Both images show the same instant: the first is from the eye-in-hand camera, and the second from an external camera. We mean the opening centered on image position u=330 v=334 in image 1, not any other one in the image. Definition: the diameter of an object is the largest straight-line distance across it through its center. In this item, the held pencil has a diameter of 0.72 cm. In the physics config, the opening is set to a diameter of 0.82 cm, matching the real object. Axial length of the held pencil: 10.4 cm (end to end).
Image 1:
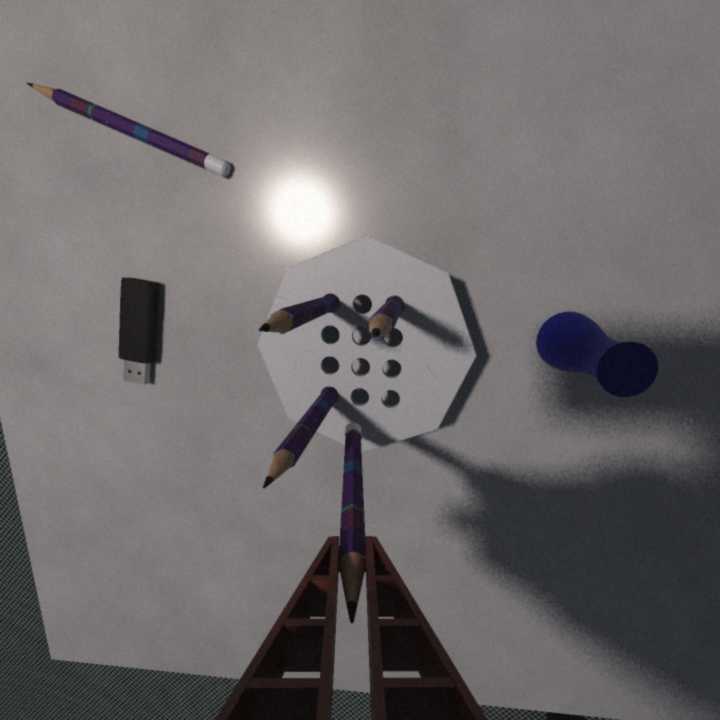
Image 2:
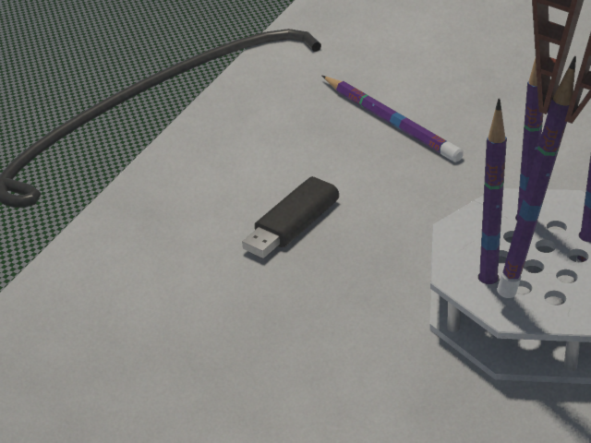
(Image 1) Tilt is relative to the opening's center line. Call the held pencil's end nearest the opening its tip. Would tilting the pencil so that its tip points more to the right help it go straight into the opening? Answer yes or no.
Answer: yes
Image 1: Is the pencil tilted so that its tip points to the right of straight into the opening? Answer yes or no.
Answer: no
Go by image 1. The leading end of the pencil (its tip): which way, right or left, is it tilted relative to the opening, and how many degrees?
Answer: Left, 8.5°
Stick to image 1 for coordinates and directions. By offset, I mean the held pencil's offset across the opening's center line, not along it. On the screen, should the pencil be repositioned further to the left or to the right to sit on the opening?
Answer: It should be repositioned further to the left.
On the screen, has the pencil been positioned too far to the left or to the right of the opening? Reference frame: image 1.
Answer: It has been positioned too far to the right.
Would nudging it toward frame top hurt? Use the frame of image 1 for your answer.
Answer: No
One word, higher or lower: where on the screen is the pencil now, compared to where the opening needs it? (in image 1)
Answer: lower
